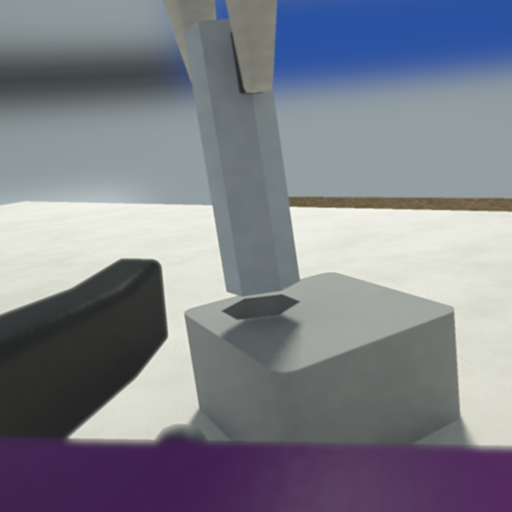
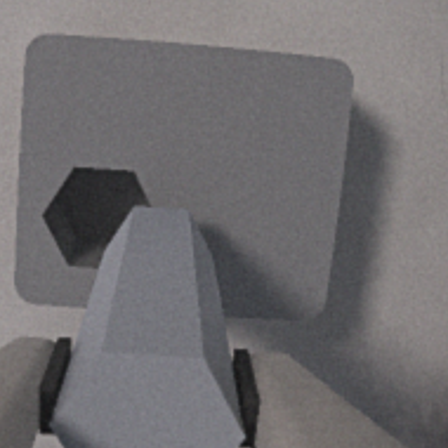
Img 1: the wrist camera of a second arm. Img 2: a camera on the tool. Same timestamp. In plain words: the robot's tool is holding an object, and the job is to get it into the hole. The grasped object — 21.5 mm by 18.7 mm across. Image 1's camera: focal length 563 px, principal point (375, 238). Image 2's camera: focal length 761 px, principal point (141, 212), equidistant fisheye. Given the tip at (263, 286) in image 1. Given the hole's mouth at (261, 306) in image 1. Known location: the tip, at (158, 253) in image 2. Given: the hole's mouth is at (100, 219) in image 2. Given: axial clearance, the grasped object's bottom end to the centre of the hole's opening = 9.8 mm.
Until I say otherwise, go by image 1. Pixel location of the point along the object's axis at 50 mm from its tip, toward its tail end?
(237, 113)

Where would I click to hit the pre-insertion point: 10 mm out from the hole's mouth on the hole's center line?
(257, 275)

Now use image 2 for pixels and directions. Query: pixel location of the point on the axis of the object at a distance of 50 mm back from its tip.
(152, 351)

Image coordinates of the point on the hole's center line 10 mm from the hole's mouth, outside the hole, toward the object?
(99, 231)

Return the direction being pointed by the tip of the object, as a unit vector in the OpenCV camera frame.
[0.04, -0.22, 0.98]

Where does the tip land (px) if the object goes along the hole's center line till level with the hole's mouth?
(156, 240)

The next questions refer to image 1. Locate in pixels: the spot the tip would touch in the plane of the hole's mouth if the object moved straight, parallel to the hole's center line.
(267, 318)

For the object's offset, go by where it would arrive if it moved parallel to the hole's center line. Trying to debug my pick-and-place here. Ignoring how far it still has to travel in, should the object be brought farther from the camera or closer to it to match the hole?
Farther

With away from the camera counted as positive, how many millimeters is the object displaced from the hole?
-12.6 mm

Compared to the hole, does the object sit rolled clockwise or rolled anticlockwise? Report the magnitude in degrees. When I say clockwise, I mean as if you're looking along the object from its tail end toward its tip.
anticlockwise, 1°

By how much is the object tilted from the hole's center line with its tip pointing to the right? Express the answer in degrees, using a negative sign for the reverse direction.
+1

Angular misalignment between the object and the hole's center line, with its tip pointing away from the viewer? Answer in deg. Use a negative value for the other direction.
-3

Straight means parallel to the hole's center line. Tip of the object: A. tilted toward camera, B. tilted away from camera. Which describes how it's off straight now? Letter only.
A
